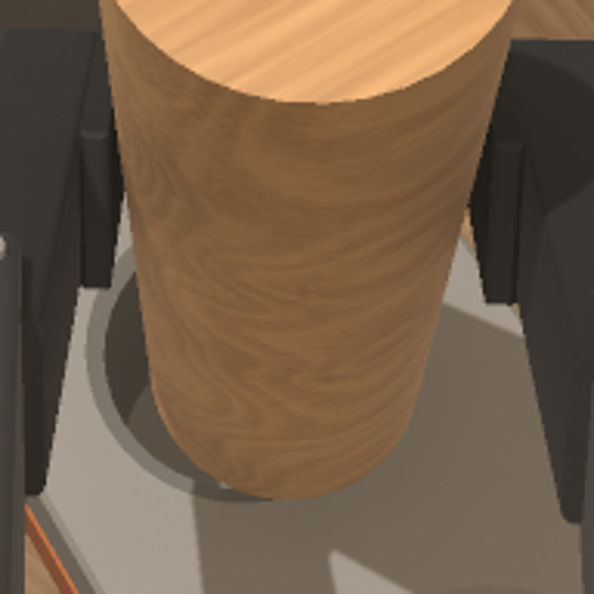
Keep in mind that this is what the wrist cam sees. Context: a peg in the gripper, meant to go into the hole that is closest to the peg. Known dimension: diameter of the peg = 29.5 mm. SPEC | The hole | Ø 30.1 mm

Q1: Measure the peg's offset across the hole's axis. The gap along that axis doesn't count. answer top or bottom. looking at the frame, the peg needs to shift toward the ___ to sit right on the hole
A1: top
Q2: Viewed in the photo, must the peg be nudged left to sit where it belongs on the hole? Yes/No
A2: Yes
